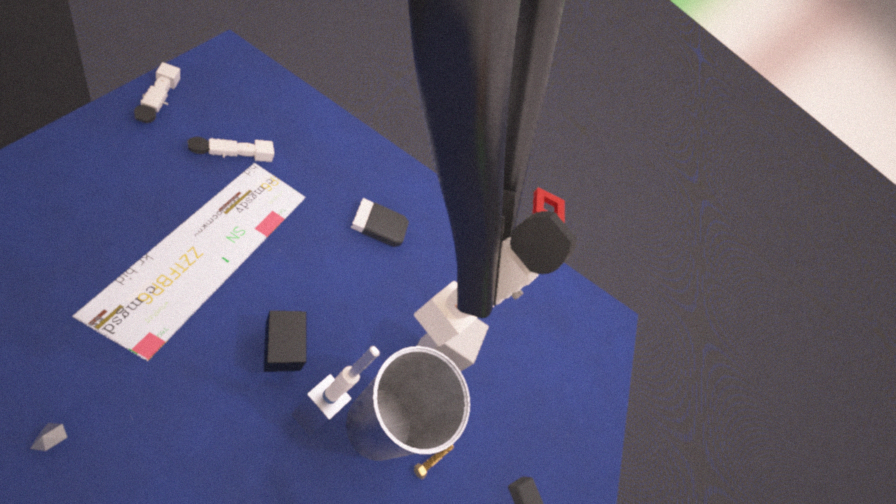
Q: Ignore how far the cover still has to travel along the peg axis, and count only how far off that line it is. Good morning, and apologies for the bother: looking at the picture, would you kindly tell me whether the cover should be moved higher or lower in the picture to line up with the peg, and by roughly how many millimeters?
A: Higher, by 9 mm

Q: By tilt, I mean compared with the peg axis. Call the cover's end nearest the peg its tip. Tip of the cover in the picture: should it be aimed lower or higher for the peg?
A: lower

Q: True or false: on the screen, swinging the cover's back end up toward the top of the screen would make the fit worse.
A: False

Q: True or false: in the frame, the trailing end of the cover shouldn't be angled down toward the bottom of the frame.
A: True

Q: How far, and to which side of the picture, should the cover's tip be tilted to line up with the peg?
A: 1.9° to the right

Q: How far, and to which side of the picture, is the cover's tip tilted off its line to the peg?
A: 1.9° to the left

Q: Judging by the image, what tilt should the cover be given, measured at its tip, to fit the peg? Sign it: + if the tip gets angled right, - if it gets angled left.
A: 1.9°

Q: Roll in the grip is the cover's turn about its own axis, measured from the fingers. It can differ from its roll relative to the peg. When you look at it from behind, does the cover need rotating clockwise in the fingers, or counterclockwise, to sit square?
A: counterclockwise

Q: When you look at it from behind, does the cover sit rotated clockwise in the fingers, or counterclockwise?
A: clockwise

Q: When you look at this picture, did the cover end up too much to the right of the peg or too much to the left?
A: right
